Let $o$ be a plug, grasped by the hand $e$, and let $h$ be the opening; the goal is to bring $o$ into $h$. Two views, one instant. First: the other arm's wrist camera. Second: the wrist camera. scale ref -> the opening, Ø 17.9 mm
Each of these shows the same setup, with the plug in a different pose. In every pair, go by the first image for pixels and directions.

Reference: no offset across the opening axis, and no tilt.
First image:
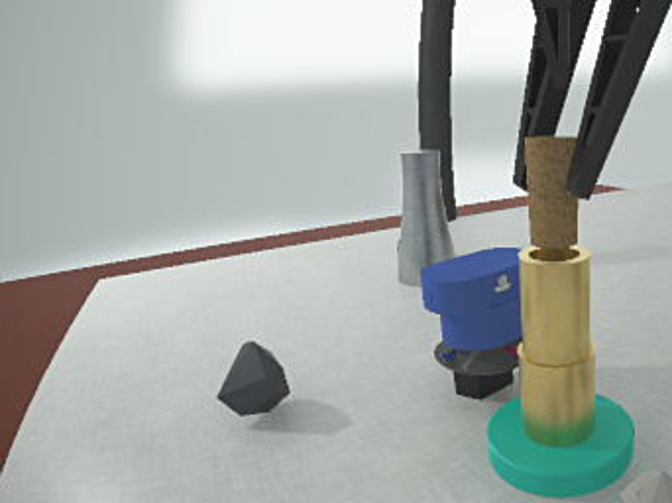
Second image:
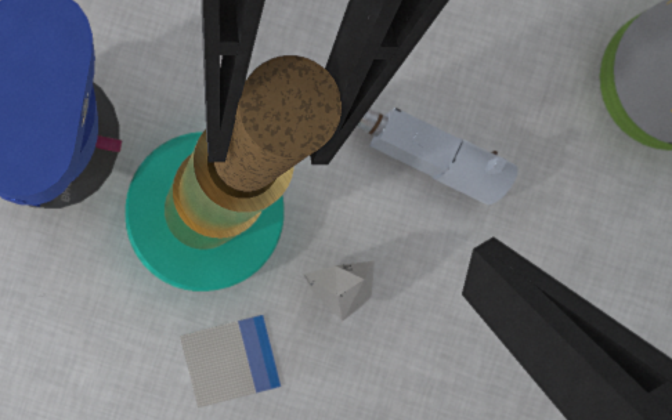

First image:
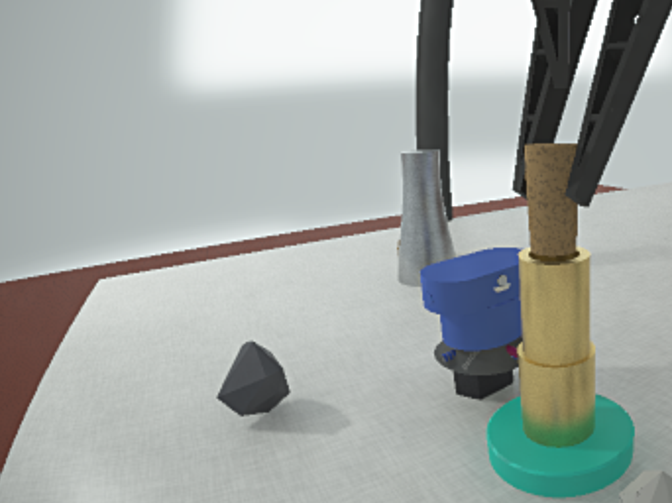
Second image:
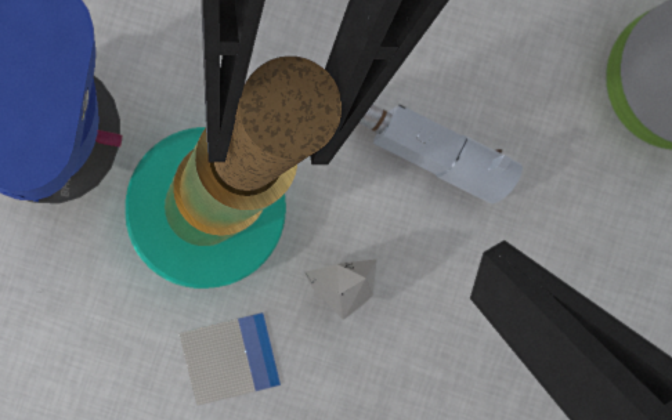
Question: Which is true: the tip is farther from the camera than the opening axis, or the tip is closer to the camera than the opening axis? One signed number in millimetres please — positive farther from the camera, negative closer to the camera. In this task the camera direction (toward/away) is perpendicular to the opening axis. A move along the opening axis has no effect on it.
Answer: 0
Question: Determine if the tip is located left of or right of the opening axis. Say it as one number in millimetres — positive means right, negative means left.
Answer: 0
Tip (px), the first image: [553, 249]

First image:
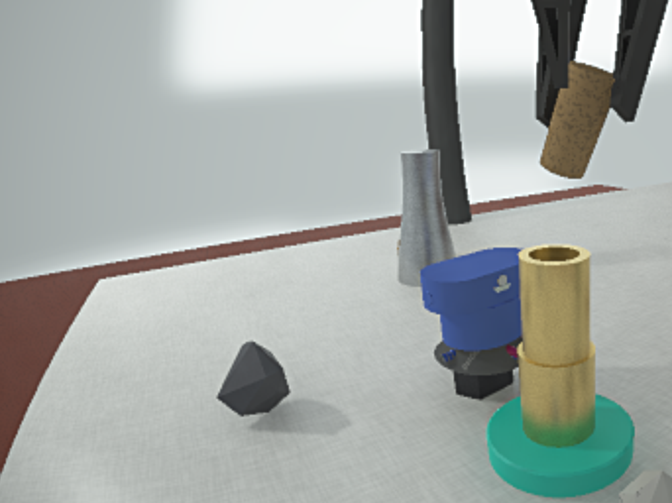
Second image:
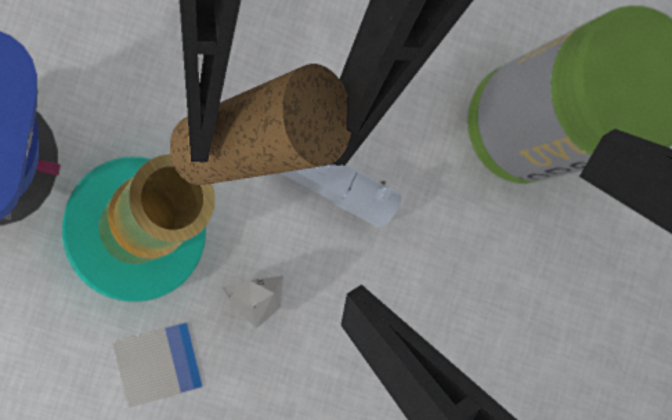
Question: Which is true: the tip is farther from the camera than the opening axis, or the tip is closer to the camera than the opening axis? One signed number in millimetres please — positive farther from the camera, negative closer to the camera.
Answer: 5
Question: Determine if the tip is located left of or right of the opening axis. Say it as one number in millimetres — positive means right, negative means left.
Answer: 3
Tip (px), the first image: [561, 168]

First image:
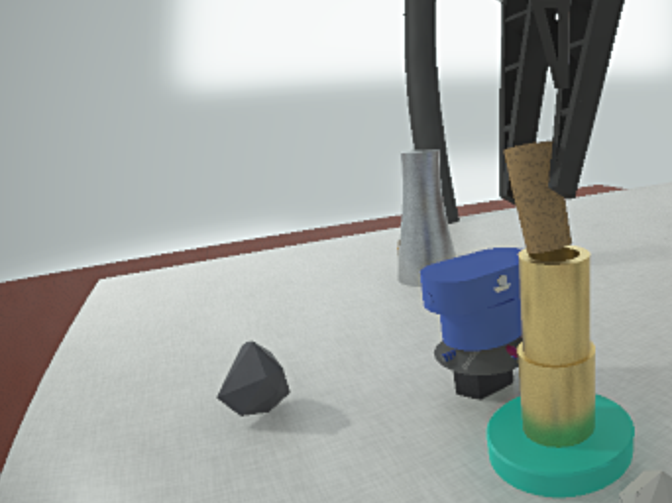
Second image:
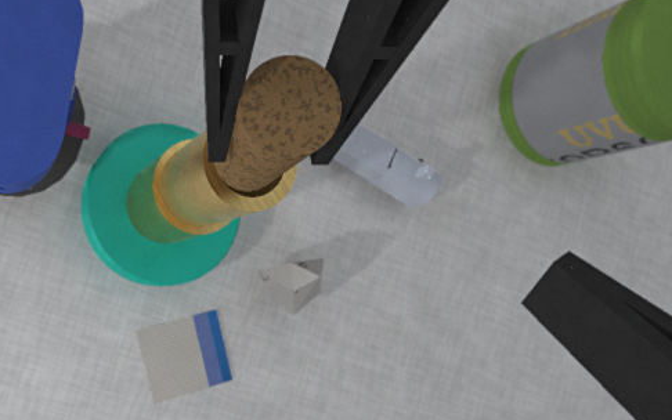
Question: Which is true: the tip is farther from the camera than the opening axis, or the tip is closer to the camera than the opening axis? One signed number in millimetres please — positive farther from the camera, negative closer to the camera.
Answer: 1
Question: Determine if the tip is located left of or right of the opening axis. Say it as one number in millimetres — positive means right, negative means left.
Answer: -2
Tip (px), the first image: [549, 247]
